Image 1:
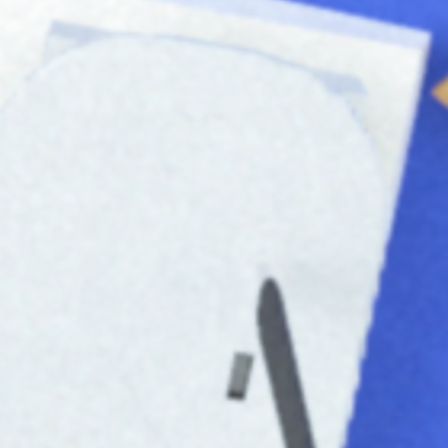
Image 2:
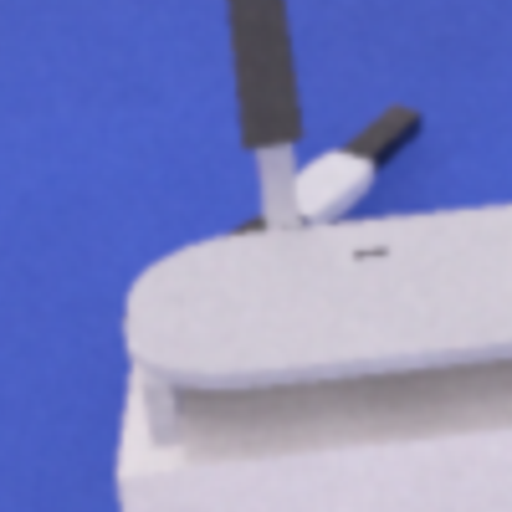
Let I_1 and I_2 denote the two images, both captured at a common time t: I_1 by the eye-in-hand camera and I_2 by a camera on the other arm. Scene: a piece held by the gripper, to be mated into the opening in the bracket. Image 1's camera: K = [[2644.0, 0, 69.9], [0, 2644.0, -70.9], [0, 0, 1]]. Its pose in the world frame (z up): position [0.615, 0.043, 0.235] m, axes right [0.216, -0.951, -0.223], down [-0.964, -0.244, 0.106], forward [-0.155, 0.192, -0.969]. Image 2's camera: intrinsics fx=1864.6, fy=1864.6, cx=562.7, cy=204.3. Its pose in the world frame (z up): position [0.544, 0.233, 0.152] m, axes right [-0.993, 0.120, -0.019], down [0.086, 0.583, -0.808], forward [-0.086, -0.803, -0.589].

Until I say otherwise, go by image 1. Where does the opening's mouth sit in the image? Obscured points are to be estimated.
(239, 376)
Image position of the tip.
(262, 284)
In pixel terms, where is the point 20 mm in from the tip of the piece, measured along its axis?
(280, 360)
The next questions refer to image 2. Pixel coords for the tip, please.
(283, 226)
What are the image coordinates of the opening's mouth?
(370, 253)
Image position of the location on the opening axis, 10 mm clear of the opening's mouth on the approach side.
(362, 172)
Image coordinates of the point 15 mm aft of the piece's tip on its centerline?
(268, 101)
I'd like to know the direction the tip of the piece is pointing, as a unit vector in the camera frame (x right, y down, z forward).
[0.05, 0.92, 0.40]
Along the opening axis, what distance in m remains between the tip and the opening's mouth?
0.0045 m
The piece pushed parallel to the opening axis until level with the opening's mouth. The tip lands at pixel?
(288, 262)
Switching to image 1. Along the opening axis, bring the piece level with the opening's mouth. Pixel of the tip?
(259, 268)
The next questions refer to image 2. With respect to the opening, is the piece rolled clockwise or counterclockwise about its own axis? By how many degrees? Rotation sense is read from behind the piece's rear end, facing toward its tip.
14° counterclockwise
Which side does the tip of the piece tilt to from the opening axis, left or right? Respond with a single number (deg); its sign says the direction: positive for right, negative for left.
0
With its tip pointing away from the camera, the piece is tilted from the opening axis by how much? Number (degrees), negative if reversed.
0
